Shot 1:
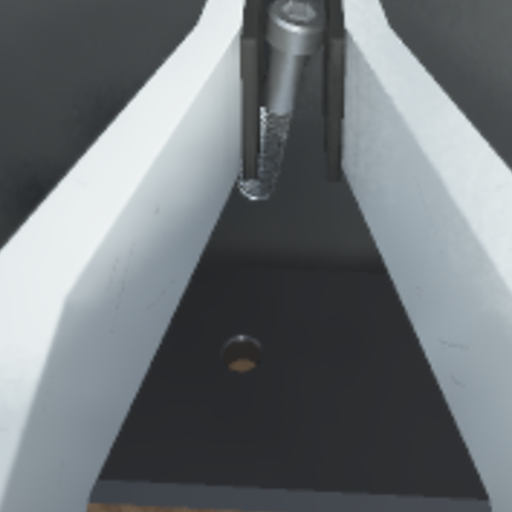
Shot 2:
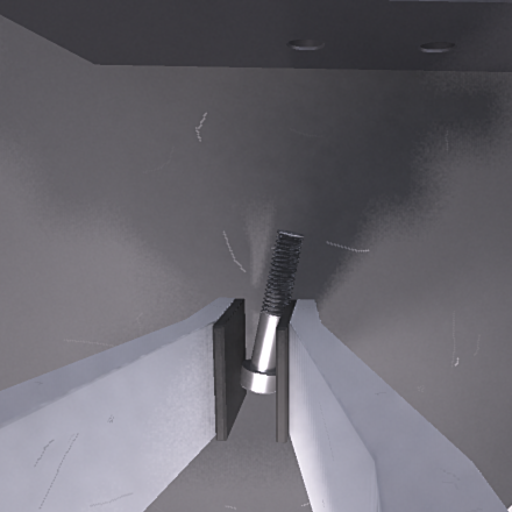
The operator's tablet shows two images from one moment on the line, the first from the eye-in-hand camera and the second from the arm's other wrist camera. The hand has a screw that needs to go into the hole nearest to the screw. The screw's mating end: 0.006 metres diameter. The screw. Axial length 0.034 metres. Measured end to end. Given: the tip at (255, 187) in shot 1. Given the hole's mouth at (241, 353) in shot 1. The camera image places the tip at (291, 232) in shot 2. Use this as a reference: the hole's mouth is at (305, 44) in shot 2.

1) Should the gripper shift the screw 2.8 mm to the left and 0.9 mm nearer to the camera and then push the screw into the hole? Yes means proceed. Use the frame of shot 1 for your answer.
No. Tilt the screw's back end 11.2° to the left and 3.2° further from the camera, pivoting on its tip. Then make that move, and push it straight in.

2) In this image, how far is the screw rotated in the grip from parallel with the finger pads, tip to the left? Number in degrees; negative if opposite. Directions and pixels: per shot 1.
11.4

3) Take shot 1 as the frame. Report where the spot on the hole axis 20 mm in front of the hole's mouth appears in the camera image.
(239, 266)

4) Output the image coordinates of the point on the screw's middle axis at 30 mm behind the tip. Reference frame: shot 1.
(293, 36)

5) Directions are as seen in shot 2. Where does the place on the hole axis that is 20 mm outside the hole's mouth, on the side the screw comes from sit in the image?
(304, 153)

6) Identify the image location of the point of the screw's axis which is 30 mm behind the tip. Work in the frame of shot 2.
(263, 366)

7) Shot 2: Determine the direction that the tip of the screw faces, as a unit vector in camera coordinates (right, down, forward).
[0.21, -0.96, -0.16]

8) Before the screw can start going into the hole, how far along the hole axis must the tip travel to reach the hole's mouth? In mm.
35.9 mm

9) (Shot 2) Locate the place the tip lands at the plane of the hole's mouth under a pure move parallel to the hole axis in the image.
(291, 46)

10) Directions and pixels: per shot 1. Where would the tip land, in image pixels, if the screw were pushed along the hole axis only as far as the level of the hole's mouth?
(257, 348)

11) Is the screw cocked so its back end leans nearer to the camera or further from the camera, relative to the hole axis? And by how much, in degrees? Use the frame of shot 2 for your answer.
Nearer, 1.5°

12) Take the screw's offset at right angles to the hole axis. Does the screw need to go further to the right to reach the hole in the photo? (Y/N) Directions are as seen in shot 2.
Y

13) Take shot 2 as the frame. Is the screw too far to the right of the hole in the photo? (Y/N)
N
